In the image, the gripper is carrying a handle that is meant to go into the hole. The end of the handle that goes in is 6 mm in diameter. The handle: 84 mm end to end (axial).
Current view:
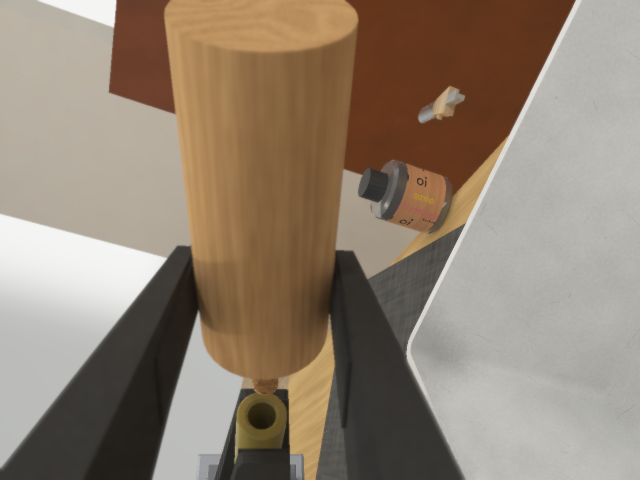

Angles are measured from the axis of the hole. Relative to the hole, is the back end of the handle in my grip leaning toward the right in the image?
No
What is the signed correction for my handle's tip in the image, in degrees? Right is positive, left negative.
-4°
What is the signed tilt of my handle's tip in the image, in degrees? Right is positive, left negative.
4°
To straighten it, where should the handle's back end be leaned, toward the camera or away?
It should be leaned toward the camera.
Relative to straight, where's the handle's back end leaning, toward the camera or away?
It's leaning away from the camera.
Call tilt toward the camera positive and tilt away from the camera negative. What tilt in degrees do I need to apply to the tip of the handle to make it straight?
-6°
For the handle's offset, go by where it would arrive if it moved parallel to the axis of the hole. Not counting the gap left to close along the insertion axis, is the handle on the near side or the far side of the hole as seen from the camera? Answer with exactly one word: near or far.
far
